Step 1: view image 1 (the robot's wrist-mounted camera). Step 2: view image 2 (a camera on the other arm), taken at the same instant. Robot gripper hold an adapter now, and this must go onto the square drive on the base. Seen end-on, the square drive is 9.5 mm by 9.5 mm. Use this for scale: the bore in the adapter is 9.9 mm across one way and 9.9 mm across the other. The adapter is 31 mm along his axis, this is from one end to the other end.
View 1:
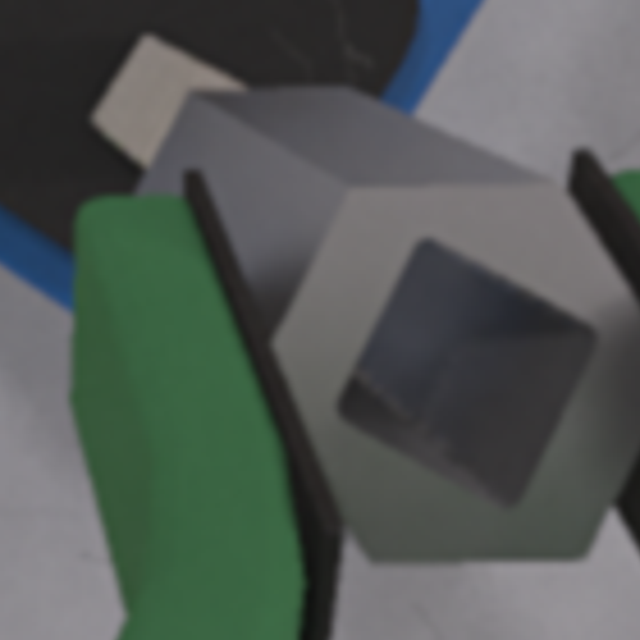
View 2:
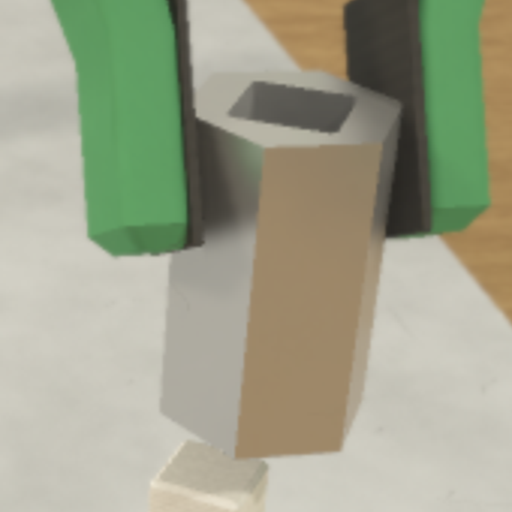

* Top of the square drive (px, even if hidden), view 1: (308, 205)
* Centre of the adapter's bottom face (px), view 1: (272, 226)
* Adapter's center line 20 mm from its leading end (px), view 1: (383, 309)
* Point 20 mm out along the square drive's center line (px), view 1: (419, 279)
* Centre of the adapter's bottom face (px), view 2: (261, 408)
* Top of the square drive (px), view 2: (210, 469)
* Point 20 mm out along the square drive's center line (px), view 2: (226, 290)
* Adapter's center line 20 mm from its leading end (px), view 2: (281, 222)
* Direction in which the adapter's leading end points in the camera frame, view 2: [-0.04, 0.87, 0.50]
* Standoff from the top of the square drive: 7 mm
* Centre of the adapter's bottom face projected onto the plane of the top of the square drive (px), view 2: (255, 467)
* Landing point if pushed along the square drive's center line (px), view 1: (242, 203)
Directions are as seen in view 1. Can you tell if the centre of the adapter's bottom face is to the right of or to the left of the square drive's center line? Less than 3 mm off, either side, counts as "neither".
Left
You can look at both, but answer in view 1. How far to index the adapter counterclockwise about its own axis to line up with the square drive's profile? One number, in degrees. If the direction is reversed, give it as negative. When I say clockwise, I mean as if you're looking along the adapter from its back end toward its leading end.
-5
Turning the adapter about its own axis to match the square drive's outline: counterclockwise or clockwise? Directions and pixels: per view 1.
Clockwise
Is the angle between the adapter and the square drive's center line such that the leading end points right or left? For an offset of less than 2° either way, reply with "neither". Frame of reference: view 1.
neither
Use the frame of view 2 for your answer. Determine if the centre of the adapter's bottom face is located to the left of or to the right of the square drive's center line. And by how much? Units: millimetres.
4 mm right
